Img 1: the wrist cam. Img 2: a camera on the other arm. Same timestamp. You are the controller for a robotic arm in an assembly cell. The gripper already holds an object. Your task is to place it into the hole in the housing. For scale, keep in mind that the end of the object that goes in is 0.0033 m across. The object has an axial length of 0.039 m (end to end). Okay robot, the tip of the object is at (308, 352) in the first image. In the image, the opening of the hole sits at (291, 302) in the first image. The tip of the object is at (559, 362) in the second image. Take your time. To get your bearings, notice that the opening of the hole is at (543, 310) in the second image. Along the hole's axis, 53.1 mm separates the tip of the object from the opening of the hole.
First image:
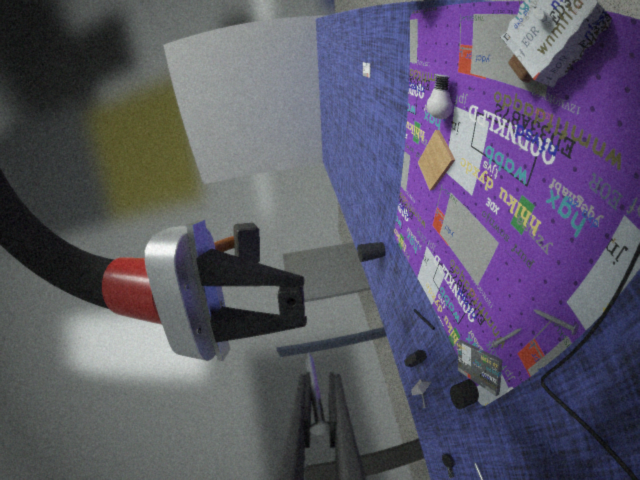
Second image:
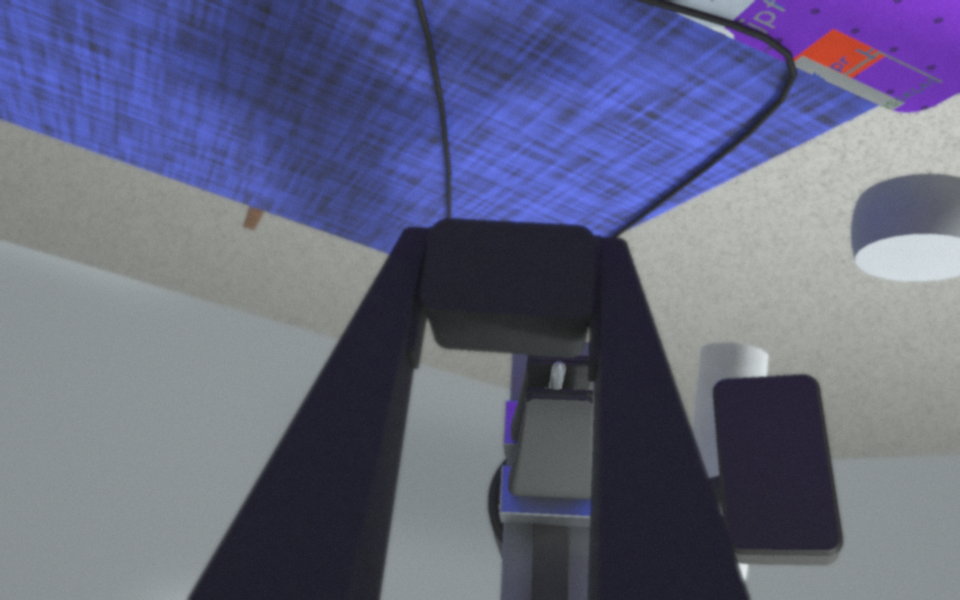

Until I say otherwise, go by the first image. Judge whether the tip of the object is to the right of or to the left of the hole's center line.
Right

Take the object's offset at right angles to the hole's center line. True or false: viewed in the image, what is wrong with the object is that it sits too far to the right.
True

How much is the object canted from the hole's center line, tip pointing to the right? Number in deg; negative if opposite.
-6

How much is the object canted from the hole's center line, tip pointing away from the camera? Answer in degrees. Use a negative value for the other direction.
0

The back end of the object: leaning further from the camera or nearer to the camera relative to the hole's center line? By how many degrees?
0°

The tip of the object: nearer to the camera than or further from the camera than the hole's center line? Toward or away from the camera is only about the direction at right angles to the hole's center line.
Nearer

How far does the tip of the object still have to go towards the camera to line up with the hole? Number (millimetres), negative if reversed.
-5.4
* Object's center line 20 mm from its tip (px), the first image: (314, 386)
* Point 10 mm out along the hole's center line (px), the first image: (290, 310)
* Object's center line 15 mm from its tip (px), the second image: (557, 377)
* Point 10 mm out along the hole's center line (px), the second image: (542, 333)
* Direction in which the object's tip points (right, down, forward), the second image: [-0.05, -0.33, -0.94]
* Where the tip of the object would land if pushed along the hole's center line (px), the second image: (570, 253)
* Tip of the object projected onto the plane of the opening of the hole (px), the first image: (308, 295)
